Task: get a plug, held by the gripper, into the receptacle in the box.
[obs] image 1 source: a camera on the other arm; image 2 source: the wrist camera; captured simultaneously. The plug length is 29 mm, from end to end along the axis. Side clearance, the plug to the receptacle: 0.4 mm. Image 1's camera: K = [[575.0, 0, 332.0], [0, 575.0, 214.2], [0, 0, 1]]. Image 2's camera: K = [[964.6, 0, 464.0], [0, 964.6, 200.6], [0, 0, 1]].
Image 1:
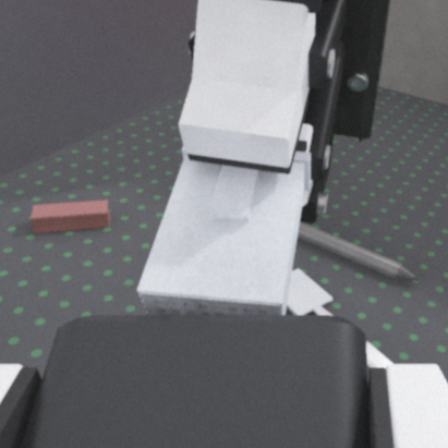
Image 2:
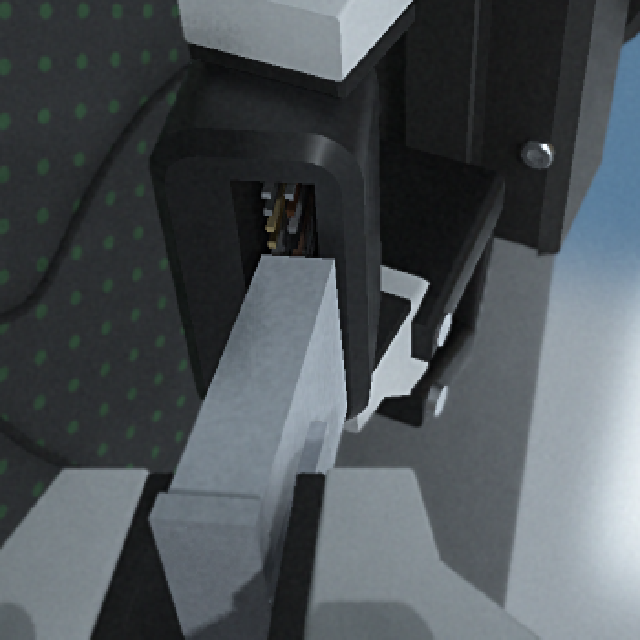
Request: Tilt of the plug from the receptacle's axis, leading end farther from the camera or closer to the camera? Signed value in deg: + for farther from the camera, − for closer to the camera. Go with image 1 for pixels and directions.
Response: -3

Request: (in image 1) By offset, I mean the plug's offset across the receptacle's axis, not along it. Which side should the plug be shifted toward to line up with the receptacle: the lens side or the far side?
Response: the far side

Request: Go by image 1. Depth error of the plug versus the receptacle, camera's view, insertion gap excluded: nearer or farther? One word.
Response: nearer

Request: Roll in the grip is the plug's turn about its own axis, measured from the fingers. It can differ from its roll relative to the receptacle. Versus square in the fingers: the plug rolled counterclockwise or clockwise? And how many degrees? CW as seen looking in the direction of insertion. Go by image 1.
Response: 0 deg

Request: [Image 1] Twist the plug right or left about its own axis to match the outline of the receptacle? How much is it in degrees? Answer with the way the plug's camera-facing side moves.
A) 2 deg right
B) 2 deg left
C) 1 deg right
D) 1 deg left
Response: B

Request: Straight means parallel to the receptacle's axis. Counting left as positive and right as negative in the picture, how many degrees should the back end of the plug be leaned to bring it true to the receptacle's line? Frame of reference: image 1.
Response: 5°

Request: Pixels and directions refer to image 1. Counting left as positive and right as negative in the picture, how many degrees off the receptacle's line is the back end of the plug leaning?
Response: -5°

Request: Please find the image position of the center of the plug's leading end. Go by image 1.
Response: [211, 311]

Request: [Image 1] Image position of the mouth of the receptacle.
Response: [261, 335]

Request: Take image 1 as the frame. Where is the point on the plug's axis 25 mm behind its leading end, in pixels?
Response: [245, 178]

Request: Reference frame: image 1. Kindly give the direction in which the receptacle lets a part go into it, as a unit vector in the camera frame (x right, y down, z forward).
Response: [0.00, 0.80, -0.60]

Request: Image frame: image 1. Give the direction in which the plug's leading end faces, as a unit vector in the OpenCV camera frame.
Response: [-0.08, 0.76, -0.65]

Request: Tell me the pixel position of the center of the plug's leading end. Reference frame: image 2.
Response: [307, 333]

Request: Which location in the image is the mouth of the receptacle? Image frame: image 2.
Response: [281, 264]

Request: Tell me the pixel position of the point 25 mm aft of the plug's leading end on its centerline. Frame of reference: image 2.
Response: [237, 566]

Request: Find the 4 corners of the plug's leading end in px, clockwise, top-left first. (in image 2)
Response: [262, 252], [334, 256], [347, 404], [284, 400]

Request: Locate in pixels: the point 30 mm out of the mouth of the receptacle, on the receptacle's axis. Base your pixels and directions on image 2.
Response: [211, 569]

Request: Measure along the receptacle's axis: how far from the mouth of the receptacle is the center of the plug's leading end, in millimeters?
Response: 2 mm

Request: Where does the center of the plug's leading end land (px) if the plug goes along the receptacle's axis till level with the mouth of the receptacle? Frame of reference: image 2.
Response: [311, 314]

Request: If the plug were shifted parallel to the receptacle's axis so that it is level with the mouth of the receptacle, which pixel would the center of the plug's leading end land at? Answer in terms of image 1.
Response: [209, 327]

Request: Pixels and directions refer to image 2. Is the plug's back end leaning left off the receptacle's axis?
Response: yes
